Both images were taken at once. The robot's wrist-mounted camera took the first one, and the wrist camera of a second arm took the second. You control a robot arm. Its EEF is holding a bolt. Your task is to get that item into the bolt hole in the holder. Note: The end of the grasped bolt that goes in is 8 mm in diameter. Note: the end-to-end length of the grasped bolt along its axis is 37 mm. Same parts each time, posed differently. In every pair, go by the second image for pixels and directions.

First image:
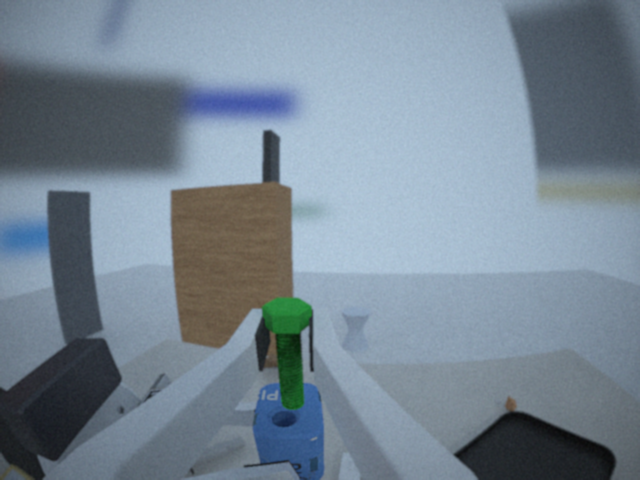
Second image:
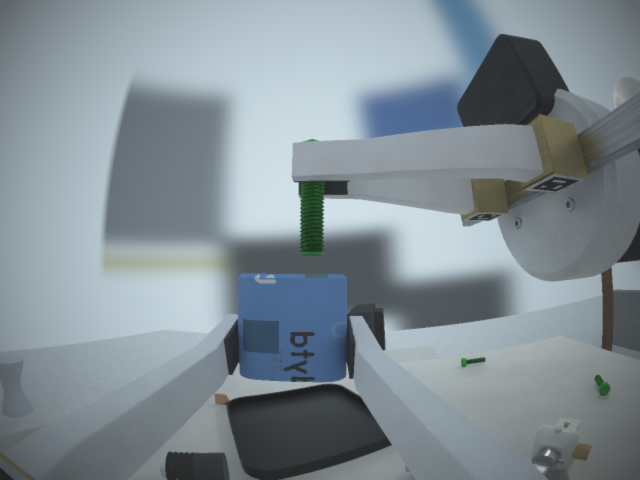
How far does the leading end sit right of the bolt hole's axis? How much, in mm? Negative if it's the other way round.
+0.1
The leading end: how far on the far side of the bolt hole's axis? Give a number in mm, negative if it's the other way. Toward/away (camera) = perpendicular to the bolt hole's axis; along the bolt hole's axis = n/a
+3.6
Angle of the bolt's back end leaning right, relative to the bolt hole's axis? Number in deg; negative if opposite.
0

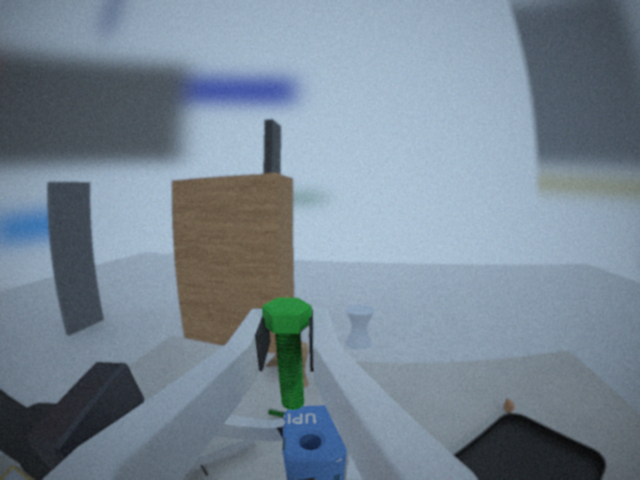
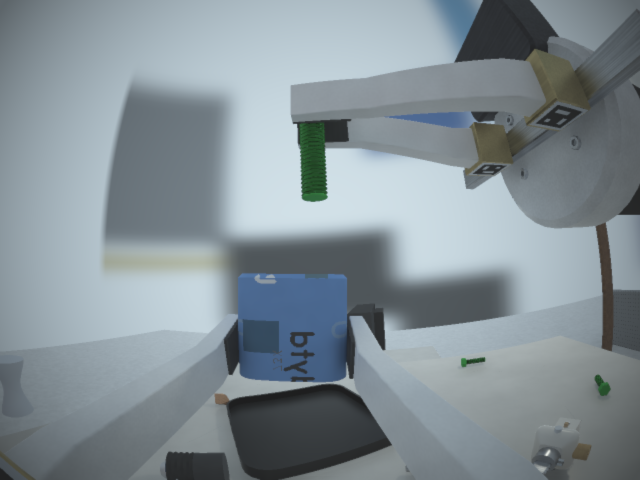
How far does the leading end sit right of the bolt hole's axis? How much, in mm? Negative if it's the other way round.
+0.9
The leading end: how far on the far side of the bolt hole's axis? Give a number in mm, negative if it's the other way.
-5.3
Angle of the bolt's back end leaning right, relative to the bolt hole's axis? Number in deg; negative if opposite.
-3

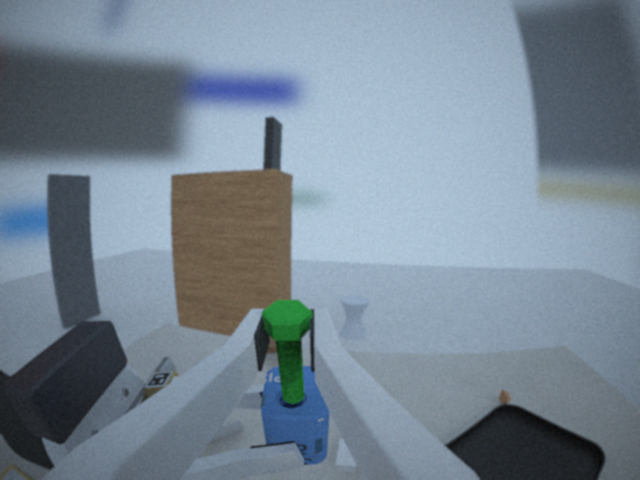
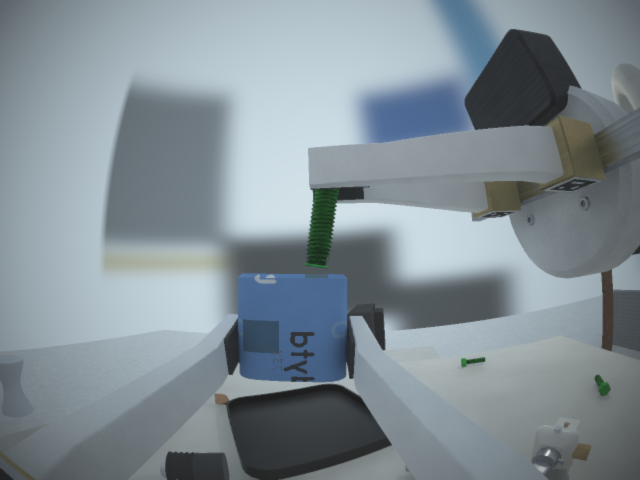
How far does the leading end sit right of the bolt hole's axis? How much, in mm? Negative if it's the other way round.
+1.5
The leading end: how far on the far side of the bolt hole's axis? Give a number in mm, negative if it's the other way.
+0.9
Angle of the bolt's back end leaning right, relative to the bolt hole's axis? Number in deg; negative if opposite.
+7

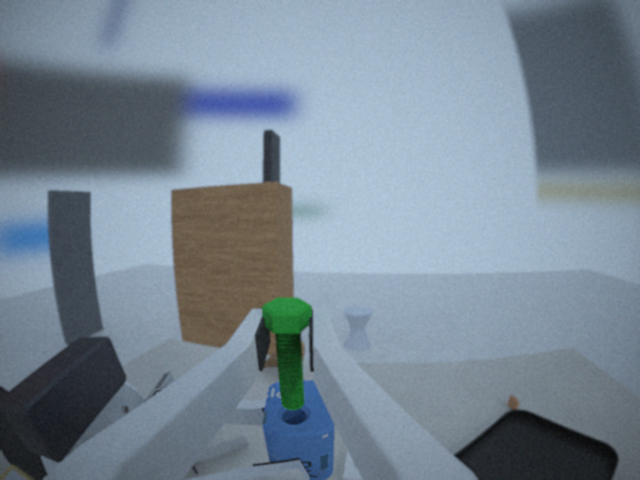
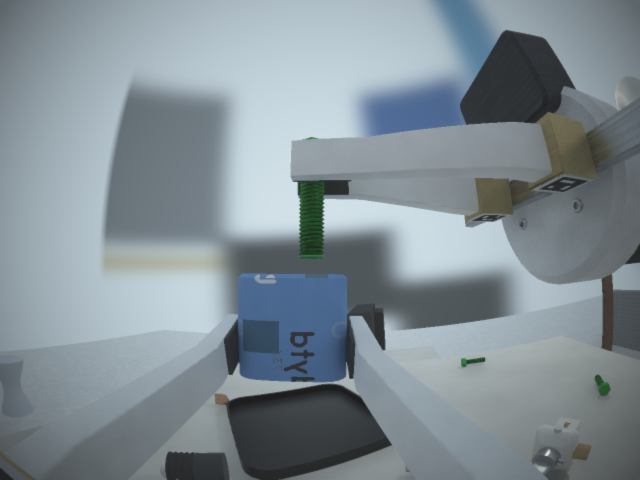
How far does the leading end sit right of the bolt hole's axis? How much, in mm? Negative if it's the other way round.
0.0
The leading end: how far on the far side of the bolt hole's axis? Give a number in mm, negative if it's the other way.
0.0
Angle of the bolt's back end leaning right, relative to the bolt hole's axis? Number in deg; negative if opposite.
0

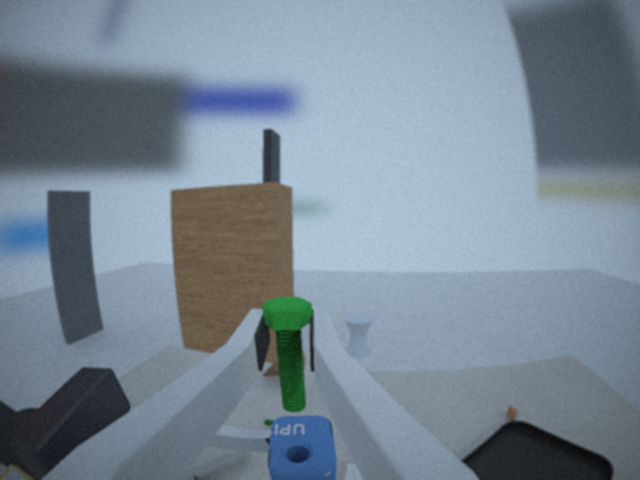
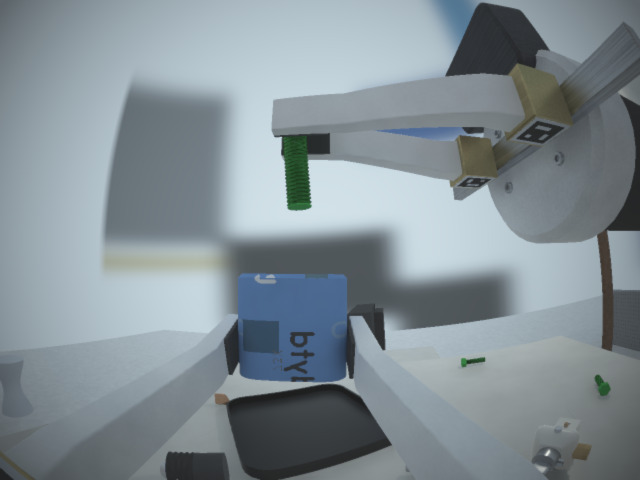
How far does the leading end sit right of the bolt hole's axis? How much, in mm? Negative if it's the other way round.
-3.8
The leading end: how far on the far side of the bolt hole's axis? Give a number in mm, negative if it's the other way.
+0.3
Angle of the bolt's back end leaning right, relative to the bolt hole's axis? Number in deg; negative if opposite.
-5
